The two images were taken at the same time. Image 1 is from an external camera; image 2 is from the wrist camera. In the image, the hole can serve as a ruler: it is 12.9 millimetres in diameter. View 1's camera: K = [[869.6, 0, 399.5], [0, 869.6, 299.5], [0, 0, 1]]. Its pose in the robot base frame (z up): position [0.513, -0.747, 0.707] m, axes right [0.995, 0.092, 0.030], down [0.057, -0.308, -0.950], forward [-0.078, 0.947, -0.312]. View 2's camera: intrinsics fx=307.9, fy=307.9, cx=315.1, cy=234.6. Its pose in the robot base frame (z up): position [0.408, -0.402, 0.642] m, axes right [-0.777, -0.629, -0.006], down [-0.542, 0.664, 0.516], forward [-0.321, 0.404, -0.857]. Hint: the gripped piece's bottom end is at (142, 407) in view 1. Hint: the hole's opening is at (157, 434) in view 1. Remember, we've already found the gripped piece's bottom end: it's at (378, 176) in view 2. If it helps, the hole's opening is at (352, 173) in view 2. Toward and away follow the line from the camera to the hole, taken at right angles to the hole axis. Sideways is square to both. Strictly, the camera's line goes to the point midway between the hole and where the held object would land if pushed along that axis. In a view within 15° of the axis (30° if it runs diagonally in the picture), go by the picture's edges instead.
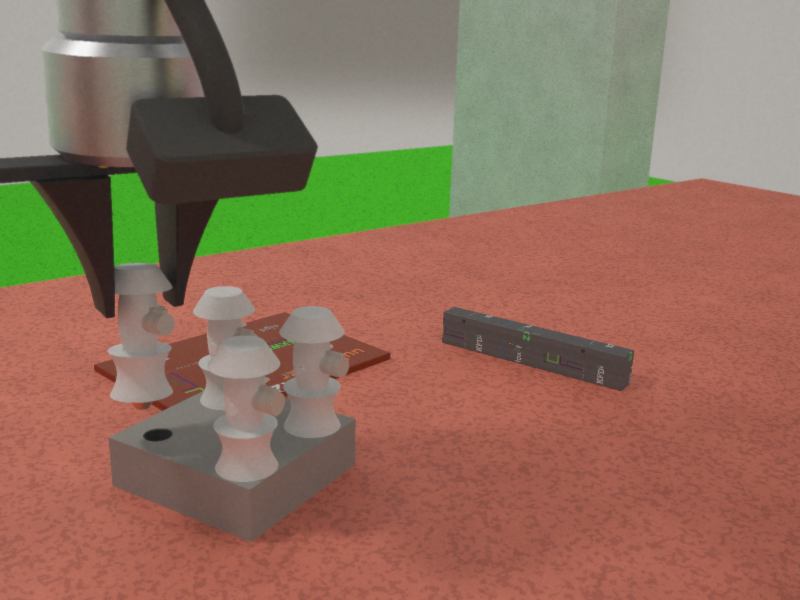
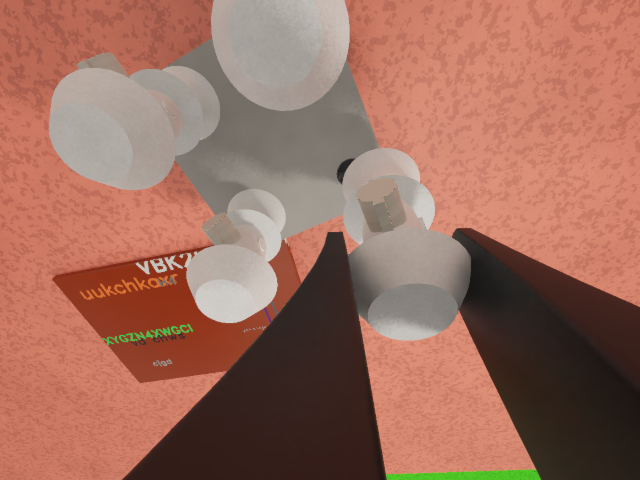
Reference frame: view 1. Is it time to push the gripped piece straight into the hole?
No. Tilt the gripped piece's rear end 6° closer to the camera, pivoting on its tip. Move the gripped piece 6.3 mm right and 7.7 mm farther from the camera. Then slide it straight in.
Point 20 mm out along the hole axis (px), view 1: (155, 397)
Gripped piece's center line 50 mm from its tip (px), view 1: (137, 304)
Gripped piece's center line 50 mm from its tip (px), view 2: (398, 260)
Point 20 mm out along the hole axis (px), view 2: (356, 190)
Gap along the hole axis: 18.8 mm
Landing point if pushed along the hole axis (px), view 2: (371, 161)
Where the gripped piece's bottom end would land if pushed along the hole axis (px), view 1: (144, 443)
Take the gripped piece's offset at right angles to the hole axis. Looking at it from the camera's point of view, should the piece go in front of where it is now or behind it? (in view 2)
behind
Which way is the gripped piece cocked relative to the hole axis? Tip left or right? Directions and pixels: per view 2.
Right
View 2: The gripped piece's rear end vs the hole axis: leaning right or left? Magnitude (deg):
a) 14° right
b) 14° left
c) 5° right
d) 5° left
d
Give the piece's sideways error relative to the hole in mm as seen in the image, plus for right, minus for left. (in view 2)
+9.8 mm
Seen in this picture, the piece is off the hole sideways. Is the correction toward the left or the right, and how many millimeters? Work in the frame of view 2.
Toward the left, 9.8 mm
